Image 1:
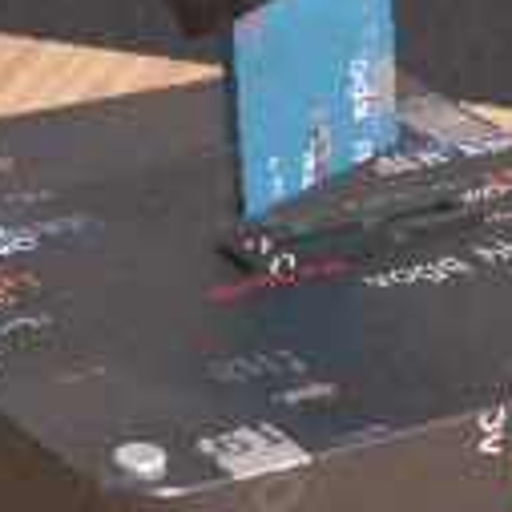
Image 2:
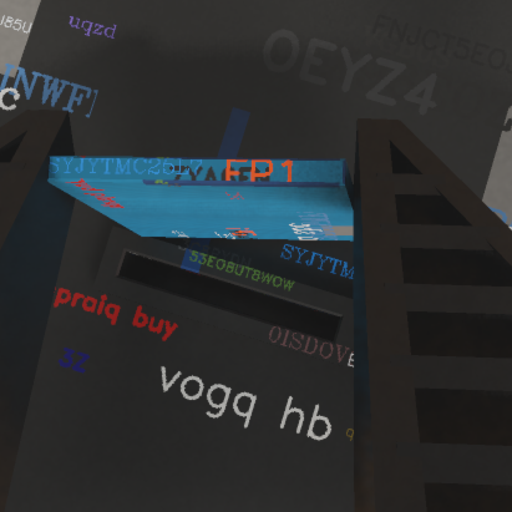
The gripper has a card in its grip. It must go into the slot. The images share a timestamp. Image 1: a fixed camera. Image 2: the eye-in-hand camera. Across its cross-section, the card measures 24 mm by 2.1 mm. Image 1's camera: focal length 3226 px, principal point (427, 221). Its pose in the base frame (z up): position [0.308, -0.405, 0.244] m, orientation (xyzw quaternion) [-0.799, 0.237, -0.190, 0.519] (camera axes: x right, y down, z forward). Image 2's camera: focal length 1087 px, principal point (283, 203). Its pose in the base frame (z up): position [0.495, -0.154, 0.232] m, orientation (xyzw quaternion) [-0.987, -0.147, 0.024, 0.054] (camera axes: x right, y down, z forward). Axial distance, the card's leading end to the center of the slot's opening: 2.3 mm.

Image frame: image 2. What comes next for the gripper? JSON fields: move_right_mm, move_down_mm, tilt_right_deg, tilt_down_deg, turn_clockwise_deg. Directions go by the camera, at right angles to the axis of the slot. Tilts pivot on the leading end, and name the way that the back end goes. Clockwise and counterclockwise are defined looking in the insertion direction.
{"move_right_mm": -2.6, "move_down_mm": 7.1, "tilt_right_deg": 5, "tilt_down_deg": 3, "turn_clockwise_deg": 15}
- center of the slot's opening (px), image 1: (352, 224)
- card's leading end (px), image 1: (316, 178)
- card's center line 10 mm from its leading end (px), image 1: (311, 90)
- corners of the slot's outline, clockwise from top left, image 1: (243, 242), (441, 198), (456, 207), (258, 251)
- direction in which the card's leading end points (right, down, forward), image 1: [0.04, 0.91, 0.42]
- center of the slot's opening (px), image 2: (228, 295)
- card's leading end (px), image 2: (251, 229)
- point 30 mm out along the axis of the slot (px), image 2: (198, 284)
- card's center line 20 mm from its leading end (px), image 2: (219, 196)
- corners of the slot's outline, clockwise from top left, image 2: (125, 250), (340, 316), (333, 341), (117, 275)
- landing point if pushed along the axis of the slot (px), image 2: (252, 231)
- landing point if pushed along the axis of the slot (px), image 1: (315, 198)

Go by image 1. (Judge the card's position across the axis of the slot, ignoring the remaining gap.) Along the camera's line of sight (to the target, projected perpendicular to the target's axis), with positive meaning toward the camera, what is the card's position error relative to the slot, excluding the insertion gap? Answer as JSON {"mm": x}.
{"mm": -6}

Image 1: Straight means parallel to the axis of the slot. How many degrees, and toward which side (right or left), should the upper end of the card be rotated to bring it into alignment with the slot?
5° to the right
